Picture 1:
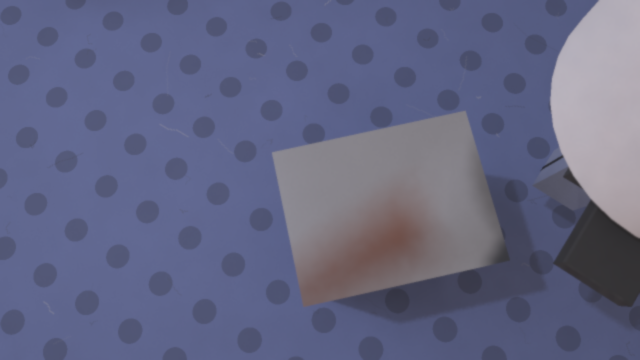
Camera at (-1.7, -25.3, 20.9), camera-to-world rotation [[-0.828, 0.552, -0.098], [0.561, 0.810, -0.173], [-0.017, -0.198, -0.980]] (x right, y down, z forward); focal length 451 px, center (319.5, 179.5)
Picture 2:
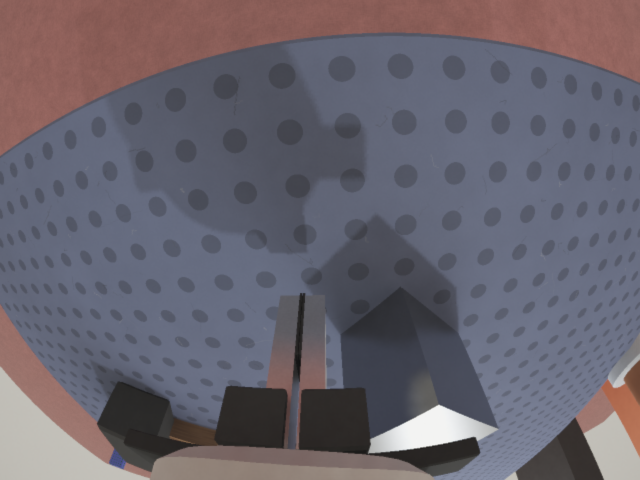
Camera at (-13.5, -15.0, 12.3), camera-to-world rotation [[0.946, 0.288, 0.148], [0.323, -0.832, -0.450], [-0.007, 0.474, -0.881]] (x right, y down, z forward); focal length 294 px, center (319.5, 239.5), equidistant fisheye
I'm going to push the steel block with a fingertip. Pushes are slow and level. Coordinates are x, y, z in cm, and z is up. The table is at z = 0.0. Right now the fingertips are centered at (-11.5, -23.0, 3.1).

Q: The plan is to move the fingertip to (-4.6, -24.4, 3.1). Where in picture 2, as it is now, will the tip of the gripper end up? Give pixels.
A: (425, 356)

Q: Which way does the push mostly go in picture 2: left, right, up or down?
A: right

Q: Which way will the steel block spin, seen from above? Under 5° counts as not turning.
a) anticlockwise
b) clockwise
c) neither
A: b

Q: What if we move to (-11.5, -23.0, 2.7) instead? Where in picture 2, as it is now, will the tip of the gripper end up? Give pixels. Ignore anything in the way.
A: (304, 303)

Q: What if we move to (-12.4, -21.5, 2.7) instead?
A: (294, 269)

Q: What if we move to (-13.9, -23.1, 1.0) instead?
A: (255, 267)

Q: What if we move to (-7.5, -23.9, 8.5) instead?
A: (398, 448)

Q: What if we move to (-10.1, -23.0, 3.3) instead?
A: (335, 320)

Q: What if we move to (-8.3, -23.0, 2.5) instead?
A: (372, 317)

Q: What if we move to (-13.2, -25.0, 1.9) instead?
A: (259, 311)
